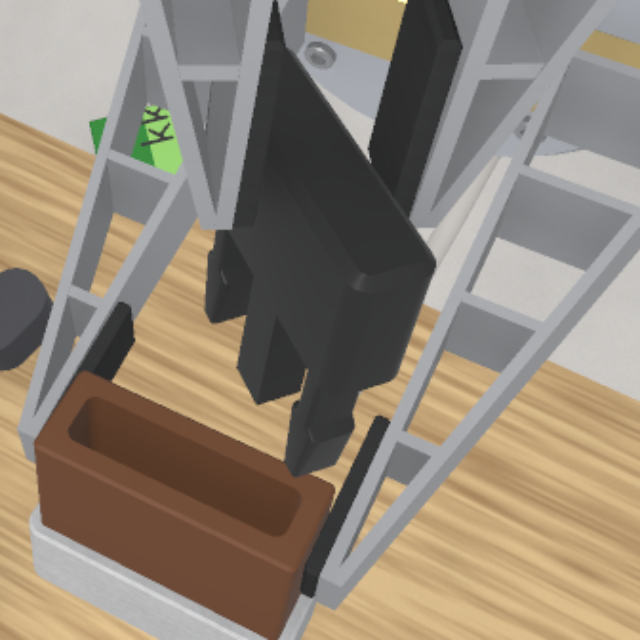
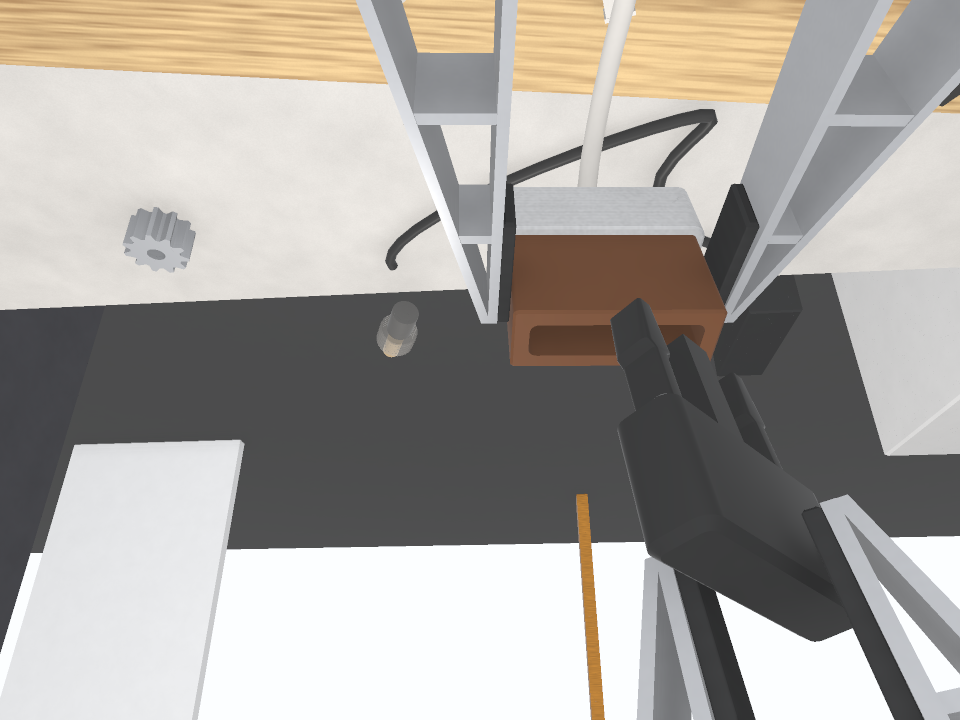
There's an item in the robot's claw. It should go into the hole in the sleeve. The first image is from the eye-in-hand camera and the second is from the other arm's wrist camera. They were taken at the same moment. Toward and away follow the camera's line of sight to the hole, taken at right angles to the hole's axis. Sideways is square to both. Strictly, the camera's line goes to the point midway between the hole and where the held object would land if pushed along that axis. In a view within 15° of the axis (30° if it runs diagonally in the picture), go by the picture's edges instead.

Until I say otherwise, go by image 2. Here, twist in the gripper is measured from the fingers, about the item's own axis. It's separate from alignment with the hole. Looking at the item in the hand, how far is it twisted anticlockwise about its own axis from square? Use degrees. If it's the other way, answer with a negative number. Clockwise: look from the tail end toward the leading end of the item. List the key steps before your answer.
Across its leading end, its midline runs from (663, 362) to (693, 340)
Square in the fingers, that would run from (660, 358) to (696, 343)
So it's rolled about 19° anticlockwise
Answer: 19

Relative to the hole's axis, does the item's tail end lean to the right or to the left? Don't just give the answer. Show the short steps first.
Leading end at (678, 351)
30 mm back along its center line: (751, 545)
If it were straight, that would be at (743, 552)
The difference has a component of 9.3 px to the right
At about 10.16 px/mm, that's 9.3 / 10.16 = 0.9 mm
Its tail end leans asin(0.9 / 30) = 2° that way, so its leading end points to the left
Answer: Right

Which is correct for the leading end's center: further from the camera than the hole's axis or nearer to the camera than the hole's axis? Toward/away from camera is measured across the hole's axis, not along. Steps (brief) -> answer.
Image 2: leading end at (678, 351), hole at (615, 340)
Image 1: leading end at (267, 382), hole at (182, 464)
Let g be the gap along the axis, d the offset away from image 2's camera, and s the offset to the right in image 2
s ≈ 8.0 mm
In image 2 it looks 3.3 mm out along the axis: 0.7 g + 0.71 d - 0.04 s = 3.3
In image 1 it looks 9.4 mm out along the axis: 0.48 g - 0.88 d - 0.02 s = 9.4
Solving: g = 10.4 mm, d = -5.2 mm
Answer: Nearer

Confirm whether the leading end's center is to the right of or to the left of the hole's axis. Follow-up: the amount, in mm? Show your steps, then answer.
Leading end at (678, 351), hole at (615, 340)
Gap along the axis ≈ 10.4 mm
Pushed straight in, it lands at (662, 301)
Its miss has a component of 55.4 px to the right
Scale that way ≈ 6.9 px/mm
Offset = 55.4 / 6.9 = 8.0 mm
Answer: Right, 8.0 mm

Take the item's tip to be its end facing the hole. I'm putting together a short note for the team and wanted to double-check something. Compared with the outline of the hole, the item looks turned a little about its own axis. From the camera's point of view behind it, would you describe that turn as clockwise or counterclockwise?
Clockwise

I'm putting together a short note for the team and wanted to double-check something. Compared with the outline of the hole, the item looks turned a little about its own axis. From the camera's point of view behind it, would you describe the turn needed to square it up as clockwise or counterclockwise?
Counterclockwise

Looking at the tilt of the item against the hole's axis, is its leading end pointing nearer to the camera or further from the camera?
Further

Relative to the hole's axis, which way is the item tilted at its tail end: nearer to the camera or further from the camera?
Nearer
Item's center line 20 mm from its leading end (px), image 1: (294, 263)
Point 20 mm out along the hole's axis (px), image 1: (191, 365)
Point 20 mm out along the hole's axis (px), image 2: (639, 444)
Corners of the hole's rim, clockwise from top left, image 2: (530, 325), (707, 324), (697, 355), (527, 355)
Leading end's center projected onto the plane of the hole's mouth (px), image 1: (258, 431)
